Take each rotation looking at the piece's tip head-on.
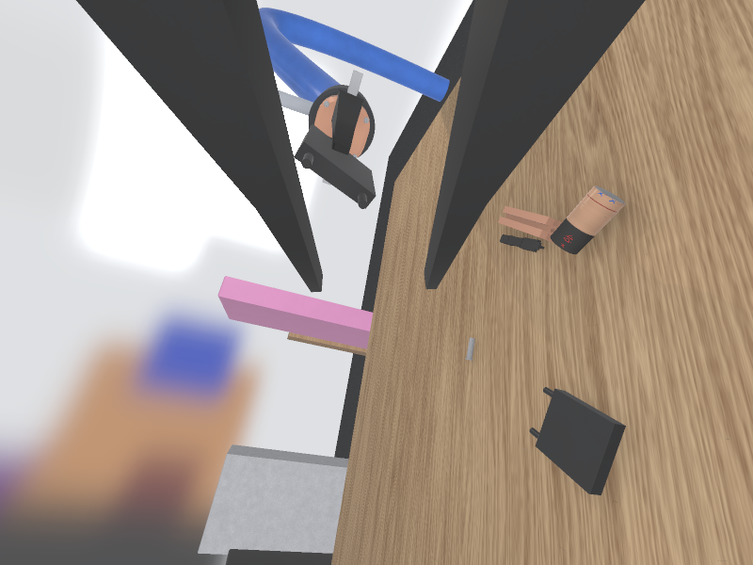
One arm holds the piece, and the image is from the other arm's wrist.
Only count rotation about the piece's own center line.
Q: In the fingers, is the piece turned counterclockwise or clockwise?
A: clockwise
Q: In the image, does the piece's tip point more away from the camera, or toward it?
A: toward
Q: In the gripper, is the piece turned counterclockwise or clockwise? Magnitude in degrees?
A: clockwise, 18°
